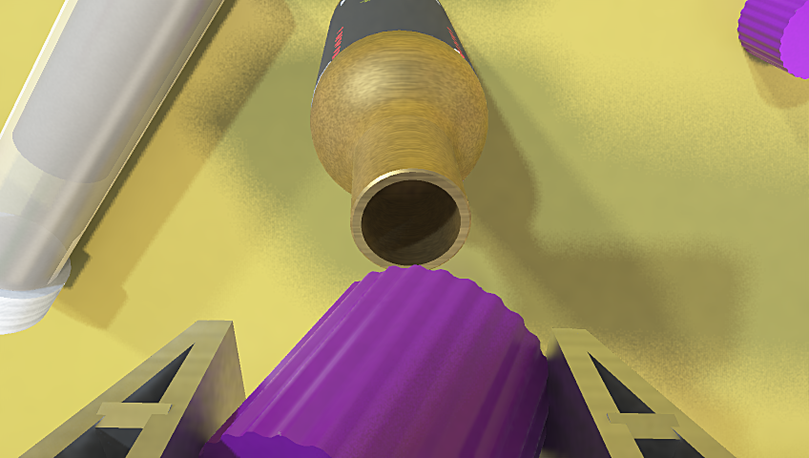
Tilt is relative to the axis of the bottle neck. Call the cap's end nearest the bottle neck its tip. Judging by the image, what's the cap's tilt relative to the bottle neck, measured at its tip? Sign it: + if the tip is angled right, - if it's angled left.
27°

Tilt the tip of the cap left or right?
Left

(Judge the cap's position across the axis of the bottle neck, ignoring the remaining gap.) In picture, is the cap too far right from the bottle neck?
Yes

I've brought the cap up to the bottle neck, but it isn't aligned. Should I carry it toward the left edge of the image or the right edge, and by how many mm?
The left edge, 0.7 mm

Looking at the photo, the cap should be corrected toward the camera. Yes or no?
No

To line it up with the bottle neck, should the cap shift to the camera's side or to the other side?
the other side

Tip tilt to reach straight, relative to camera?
5° toward the camera.
